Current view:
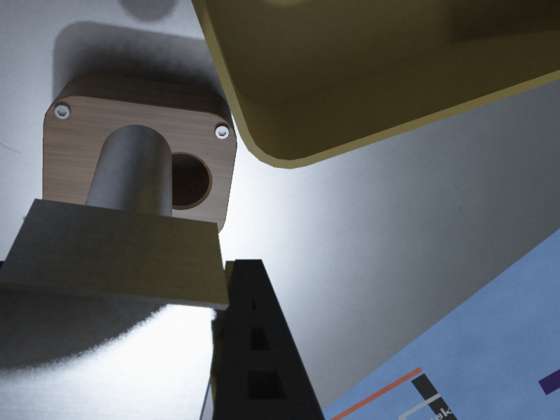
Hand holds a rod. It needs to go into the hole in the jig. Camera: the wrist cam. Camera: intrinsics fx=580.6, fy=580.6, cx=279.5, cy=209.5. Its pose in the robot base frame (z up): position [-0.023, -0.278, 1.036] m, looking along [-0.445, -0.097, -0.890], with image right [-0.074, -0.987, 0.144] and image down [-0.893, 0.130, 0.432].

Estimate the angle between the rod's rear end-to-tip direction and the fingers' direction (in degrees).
11°
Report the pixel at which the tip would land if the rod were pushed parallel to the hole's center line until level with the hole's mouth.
(144, 123)
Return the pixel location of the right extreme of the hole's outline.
(209, 184)
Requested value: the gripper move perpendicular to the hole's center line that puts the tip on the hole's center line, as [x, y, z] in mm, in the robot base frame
[-20.0, -7.9, 0.0]
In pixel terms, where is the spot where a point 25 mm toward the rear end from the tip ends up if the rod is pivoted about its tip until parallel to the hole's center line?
(128, 198)
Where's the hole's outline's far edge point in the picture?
(177, 207)
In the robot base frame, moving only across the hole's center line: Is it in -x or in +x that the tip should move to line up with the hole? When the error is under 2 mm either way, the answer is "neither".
-x
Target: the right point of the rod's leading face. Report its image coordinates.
(171, 161)
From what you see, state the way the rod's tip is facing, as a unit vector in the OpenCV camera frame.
[-0.16, -0.45, 0.88]
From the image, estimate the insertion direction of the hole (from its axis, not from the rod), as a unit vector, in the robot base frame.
[0.00, 0.00, -1.00]
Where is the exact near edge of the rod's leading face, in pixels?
(139, 124)
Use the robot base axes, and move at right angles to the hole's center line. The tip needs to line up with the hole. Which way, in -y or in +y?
-y
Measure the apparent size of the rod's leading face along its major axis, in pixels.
71 px
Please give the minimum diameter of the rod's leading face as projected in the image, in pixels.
64 px
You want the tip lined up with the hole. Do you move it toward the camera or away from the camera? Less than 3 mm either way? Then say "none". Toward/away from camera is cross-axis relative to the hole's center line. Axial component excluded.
Away
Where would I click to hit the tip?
(136, 157)
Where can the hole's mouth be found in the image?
(180, 181)
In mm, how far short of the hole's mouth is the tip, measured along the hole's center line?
29.1 mm
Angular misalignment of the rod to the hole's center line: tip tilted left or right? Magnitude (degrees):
Left, 1°
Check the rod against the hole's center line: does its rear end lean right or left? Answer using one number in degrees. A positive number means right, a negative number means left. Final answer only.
1
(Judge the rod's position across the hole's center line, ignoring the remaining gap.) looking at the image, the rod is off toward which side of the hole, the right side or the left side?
the left side
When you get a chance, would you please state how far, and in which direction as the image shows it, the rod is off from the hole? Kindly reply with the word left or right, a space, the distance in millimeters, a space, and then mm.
left 12.7 mm
